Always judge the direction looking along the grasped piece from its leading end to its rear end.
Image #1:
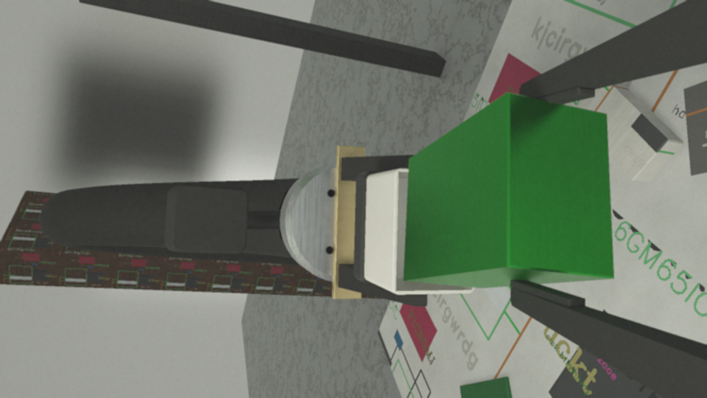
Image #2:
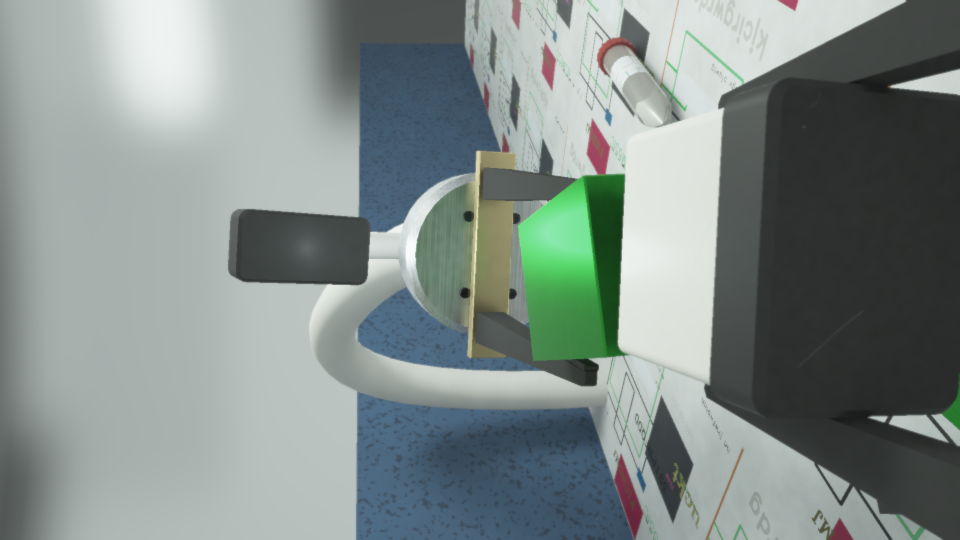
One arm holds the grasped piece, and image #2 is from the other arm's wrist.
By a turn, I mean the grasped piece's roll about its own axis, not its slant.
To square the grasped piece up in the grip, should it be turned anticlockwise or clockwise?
Clockwise
